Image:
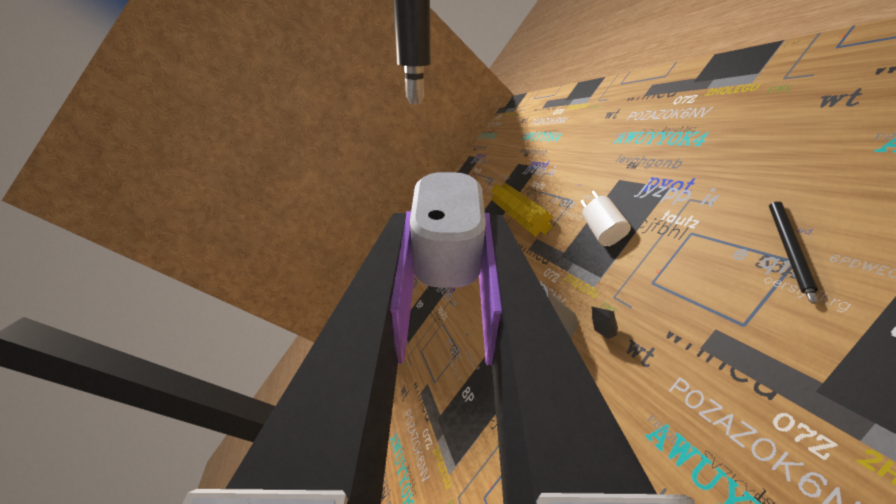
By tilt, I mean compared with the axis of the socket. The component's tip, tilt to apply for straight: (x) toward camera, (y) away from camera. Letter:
y

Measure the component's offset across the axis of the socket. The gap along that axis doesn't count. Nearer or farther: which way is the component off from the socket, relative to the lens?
Farther

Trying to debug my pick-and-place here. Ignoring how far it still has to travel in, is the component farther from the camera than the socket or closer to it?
Farther

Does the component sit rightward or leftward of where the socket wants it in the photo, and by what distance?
Leftward, 3.9 mm
